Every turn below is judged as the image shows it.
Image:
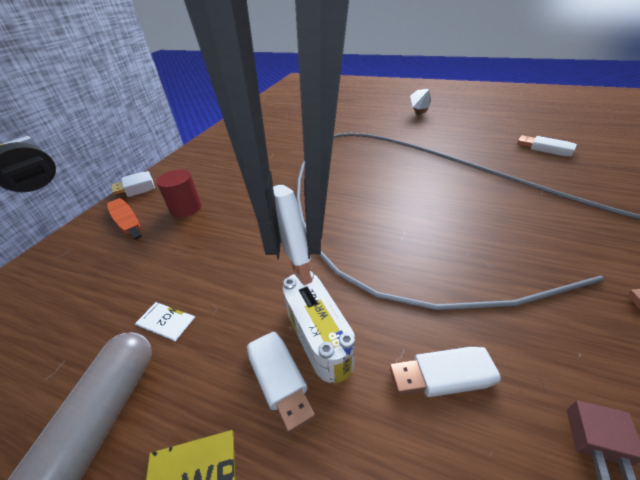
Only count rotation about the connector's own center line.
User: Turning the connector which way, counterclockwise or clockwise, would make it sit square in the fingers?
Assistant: clockwise
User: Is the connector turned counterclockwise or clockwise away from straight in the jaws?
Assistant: counterclockwise
